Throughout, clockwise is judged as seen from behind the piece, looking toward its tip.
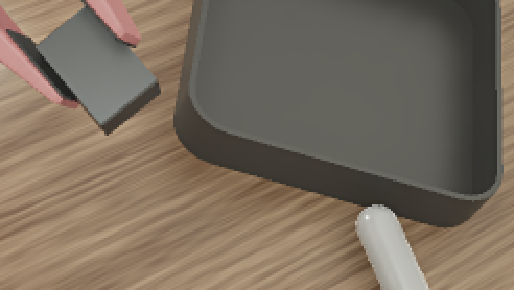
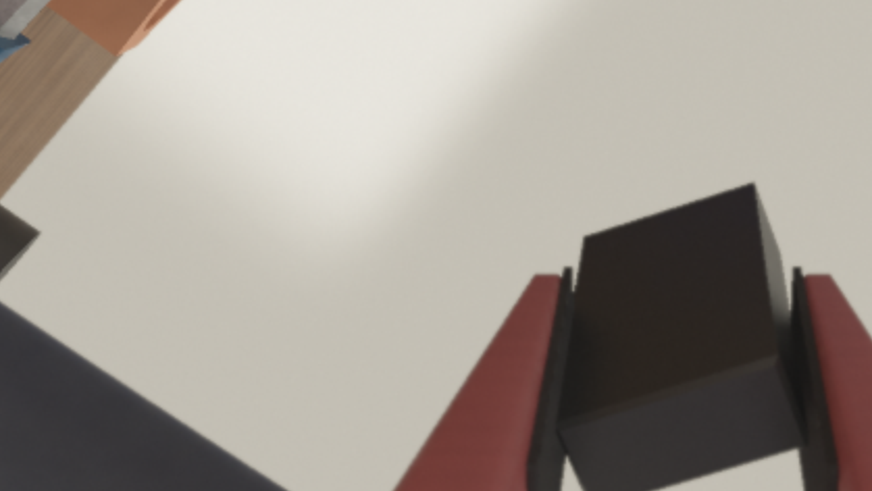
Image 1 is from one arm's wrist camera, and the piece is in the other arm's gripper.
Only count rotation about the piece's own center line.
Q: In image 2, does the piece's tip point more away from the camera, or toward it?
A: away
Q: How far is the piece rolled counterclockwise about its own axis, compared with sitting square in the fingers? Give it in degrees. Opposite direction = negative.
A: 19
